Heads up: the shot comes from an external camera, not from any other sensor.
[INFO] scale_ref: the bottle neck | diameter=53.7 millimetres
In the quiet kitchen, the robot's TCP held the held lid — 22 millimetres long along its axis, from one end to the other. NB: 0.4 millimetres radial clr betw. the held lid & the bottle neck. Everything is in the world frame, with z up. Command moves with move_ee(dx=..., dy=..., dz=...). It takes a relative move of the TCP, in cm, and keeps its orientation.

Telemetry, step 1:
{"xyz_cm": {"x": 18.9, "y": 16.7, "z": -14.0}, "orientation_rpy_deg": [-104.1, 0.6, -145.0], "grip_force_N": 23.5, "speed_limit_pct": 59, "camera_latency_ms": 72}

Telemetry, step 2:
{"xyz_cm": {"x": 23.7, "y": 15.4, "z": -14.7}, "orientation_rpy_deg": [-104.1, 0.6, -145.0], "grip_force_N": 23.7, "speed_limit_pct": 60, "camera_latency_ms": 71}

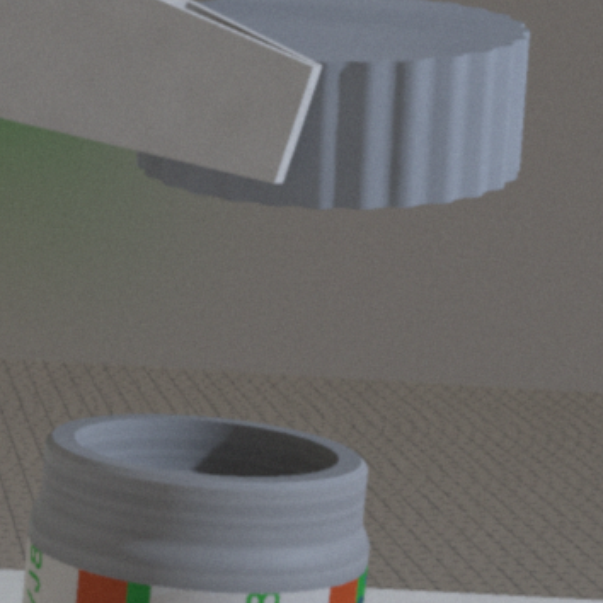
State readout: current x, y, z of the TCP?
{"x": 23.7, "y": 15.4, "z": -14.7}
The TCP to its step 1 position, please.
move_ee(dx=-4.8, dy=1.3, dz=0.7)
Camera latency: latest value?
71 ms
